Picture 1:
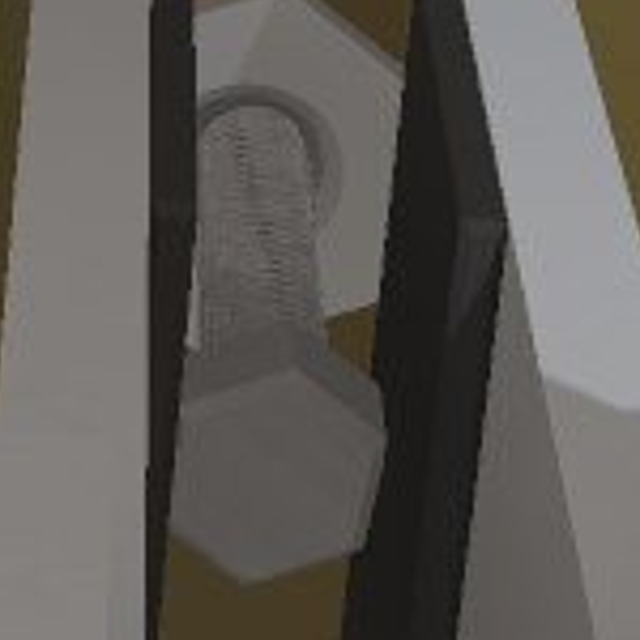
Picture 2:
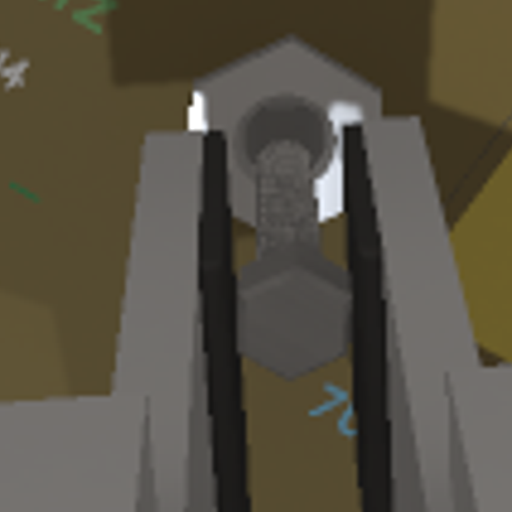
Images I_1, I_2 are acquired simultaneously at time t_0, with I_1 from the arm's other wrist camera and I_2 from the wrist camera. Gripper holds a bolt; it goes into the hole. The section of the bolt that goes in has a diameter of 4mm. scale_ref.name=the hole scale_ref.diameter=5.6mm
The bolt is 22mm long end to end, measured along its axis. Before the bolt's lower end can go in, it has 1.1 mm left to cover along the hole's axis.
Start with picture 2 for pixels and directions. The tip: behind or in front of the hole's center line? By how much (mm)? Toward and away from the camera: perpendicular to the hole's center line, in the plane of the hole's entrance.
behind, 1.3 mm

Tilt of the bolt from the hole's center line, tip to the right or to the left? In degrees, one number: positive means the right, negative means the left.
0
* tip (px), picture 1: (252, 156)
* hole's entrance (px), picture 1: (244, 175)
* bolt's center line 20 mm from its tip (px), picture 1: (268, 457)
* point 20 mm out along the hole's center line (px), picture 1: (259, 475)
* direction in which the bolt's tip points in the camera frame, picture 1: [-0.09, -0.32, 0.94]
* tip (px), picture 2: (284, 167)
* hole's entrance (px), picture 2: (285, 143)
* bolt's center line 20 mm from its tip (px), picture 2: (293, 313)
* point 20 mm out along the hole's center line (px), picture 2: (293, 284)
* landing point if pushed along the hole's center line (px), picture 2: (284, 160)
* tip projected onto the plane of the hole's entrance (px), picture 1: (251, 142)

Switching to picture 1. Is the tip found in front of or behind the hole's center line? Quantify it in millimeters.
in front, 1.2 mm

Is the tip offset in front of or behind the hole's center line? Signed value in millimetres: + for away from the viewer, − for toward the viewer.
-1.2
